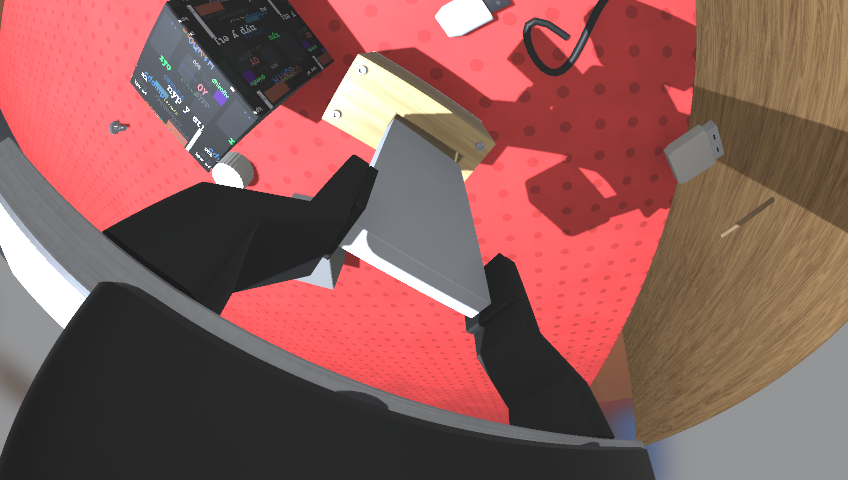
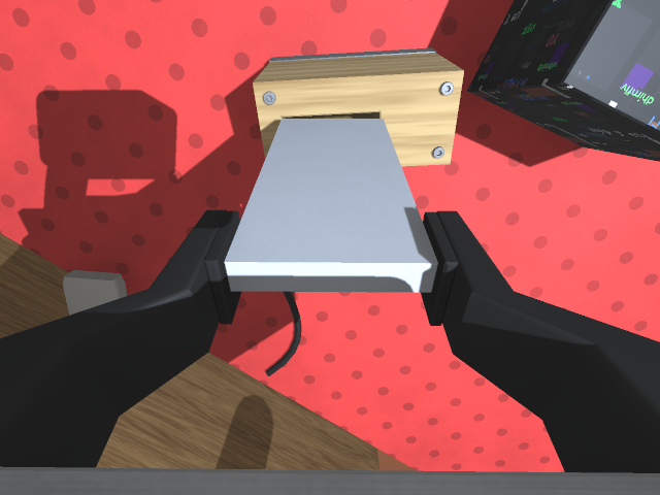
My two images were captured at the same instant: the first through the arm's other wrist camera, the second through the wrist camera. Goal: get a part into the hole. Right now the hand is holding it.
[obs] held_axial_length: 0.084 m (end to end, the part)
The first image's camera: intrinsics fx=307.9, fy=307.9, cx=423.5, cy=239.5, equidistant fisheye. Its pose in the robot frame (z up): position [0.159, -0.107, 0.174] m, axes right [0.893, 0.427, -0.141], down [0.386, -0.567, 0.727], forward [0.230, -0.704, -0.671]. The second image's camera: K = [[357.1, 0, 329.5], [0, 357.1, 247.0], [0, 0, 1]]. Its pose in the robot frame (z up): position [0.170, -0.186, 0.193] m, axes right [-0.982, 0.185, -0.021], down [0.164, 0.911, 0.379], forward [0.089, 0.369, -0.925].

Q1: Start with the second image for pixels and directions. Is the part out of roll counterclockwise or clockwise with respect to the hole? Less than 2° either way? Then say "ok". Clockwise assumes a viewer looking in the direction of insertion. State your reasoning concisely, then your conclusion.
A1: Across its tip, its midline runs from (282,127) to (382,128)
Matched to the hole, that would run from (282,130) to (382,125)
So it's rolled about 3° clockwise
Answer: Clockwise
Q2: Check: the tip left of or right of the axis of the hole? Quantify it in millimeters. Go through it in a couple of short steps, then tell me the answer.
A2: Tip at (332,127), hole at (330,125)
Gap along the axis ≈ 7.0 mm
Pushed straight in, it lands at (332,122)
Its miss has a component of 1.8 px right
Scale that way ≈ 2.59 px/mm
Offset = 1.8 / 2.59 = 0.7 mm
Answer: Right, 0.7 mm
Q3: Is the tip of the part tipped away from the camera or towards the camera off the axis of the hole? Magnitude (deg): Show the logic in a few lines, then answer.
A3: Tip at (332,127)
50 mm back along its center line: (331,189)
If it were straight, that would be at (331,189)
The difference has a component of 0.0 px away from the camera
At about 3.55 px/mm, that's 0.0 / 3.55 = 0.0 mm
Its back end leans asin(0.0 / 50) = 0° that way
Answer: 0°
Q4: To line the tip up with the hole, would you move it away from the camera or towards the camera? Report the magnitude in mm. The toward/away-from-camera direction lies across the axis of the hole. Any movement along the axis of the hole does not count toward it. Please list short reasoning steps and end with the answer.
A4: The second image: tip at (332,127), hole at (330,125)
The first image: tip at (423,147), hole at (426,141)
Let g be the gap along the axis, d the offset away from the second image's camera, and s the offset to the right in the second image
s ≈ 0.7 mm
In the second image it looks 0.9 mm out along the axis: 0.29 g + 0.96 d - 0.01 s = 0.9
In the first image it looks 2.6 mm out along the axis: 0.3 g - 0.75 d - 0.59 s = 2.6
Solving: g = 7.1 mm, d = -1.2 mm
Answer: Away, 1.2 mm
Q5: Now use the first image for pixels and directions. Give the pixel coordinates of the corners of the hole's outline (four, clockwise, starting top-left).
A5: (396,113), (463,156), (453,168), (388,126)
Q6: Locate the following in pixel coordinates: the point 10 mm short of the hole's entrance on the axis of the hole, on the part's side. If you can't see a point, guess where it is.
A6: (426,148)
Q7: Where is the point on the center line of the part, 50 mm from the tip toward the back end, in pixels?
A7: (421,199)
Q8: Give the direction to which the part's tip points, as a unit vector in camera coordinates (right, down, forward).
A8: [0.01, -0.59, 0.81]
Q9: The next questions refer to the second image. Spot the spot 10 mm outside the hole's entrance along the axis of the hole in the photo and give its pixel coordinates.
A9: (330,133)
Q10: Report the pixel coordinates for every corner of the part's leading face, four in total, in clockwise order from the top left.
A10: (281,118), (383,118), (381,137), (283,136)
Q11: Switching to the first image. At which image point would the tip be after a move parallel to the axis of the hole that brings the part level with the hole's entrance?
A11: (423,142)
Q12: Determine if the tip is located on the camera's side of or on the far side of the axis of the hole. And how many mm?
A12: Far side, 0.5 mm
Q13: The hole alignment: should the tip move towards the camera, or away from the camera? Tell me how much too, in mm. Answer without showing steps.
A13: Towards, 0.5 mm
